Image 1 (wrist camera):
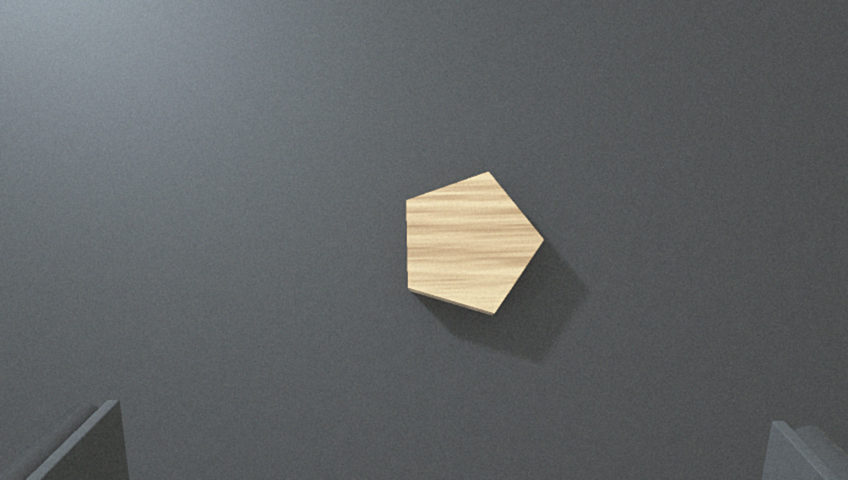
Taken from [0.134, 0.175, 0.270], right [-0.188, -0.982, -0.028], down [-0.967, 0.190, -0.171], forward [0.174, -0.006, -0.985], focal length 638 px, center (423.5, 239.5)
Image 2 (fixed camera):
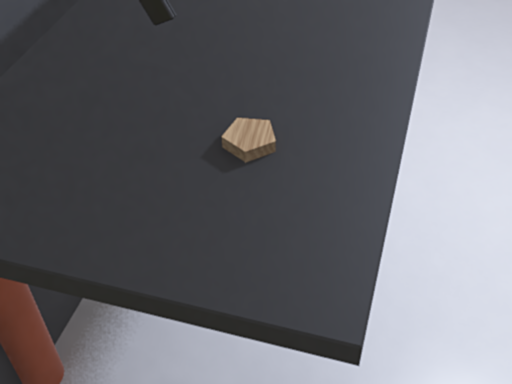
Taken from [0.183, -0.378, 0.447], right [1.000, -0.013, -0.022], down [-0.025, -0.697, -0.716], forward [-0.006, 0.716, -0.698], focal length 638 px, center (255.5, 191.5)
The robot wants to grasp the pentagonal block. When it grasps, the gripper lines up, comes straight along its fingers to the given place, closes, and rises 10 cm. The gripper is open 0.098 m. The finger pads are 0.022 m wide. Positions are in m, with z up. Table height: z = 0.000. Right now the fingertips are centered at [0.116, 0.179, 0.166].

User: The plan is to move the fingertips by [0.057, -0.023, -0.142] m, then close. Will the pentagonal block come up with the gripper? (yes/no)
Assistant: no

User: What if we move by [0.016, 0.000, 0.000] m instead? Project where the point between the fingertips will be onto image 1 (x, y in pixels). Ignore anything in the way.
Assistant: [419, 367]

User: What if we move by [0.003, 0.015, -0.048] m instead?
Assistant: [373, 431]

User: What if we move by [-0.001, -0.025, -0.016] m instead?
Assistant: [578, 434]

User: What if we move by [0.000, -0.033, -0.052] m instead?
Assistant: [576, 403]
